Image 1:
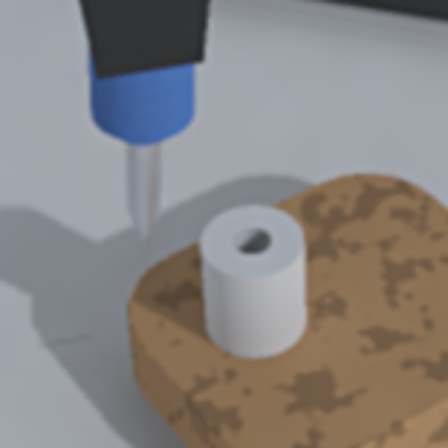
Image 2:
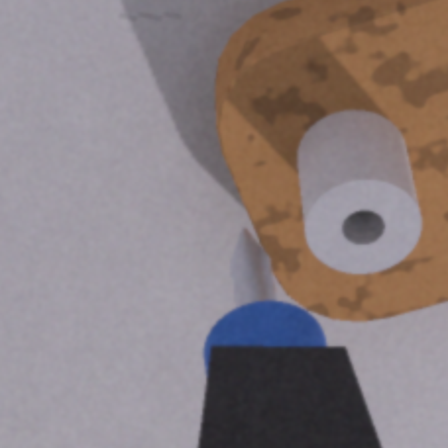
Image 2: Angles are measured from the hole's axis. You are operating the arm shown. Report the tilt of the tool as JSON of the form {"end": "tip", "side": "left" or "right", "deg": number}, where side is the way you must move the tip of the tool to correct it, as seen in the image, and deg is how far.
{"end": "tip", "side": "right", "deg": 4}
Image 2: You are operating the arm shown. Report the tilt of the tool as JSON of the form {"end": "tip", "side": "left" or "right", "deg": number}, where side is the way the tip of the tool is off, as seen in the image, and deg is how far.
{"end": "tip", "side": "left", "deg": 4}
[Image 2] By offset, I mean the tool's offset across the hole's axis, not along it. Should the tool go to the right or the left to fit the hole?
It should go to the right.
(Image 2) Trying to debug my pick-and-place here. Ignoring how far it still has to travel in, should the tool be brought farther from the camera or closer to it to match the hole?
Farther
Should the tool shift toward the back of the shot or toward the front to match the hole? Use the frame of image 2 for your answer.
Toward the back
